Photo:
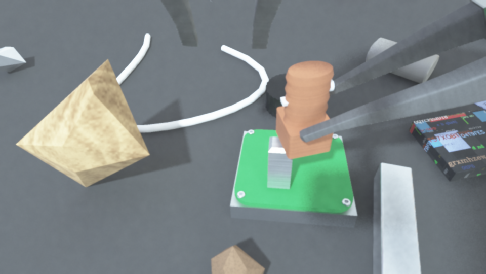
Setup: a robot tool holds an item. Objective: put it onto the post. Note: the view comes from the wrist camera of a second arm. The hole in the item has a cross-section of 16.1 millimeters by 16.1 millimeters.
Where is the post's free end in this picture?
(281, 142)

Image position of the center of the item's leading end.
(301, 140)

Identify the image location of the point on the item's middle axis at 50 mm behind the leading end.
(310, 69)

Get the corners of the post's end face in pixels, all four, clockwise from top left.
(272, 136), (289, 137), (289, 148), (271, 147)

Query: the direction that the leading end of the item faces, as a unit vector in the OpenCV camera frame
[0.04, 0.72, 0.69]

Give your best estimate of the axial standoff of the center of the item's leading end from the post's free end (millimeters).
1.7 mm

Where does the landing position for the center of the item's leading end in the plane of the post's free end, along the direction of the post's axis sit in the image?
(301, 142)

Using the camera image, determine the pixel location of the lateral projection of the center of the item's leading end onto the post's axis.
(281, 140)

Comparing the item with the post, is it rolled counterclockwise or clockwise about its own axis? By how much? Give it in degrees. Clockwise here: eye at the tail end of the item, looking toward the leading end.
counterclockwise, 19°

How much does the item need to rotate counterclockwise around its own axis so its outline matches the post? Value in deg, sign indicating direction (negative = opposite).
-19

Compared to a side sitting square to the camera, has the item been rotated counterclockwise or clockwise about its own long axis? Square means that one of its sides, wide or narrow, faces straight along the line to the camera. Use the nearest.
counterclockwise

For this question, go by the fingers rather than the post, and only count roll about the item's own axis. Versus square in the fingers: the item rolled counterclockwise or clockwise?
counterclockwise

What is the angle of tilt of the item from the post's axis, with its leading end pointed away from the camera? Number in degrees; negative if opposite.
6

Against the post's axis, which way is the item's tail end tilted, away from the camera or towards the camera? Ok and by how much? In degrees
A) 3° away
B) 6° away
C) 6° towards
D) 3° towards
C
